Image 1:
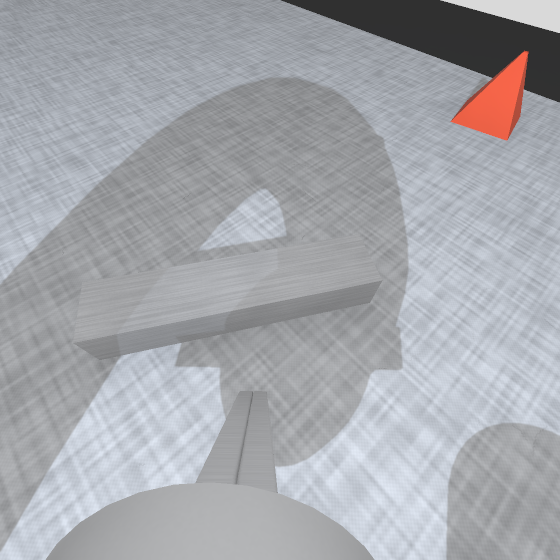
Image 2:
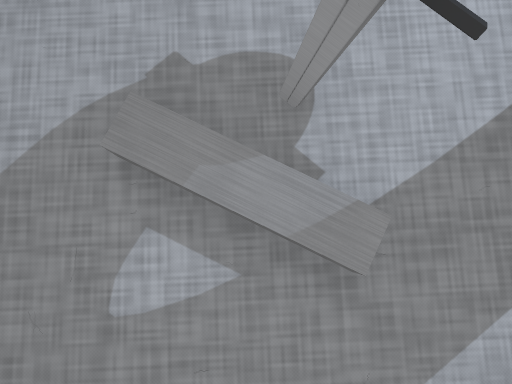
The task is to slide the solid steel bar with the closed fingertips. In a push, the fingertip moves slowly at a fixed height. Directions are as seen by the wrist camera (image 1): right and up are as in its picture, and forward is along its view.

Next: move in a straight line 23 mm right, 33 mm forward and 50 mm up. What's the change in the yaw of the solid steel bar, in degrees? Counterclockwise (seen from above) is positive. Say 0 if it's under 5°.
14
